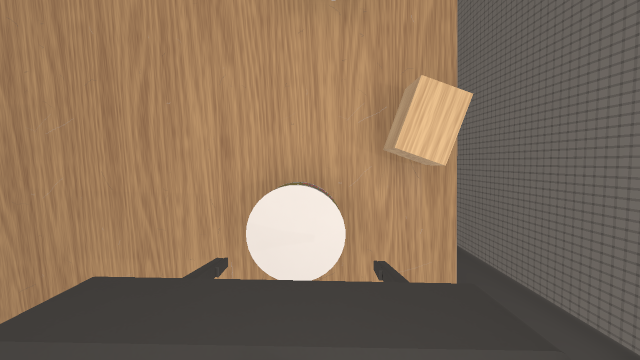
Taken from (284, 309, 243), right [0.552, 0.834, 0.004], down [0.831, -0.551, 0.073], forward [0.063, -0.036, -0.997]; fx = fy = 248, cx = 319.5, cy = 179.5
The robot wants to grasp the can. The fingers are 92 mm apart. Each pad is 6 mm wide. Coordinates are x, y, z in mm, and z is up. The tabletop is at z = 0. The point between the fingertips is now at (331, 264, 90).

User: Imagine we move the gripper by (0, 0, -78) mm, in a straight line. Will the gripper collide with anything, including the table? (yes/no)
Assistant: yes

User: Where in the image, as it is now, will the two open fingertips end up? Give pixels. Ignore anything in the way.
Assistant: (258, 228) and (355, 230)

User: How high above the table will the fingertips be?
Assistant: 12 mm
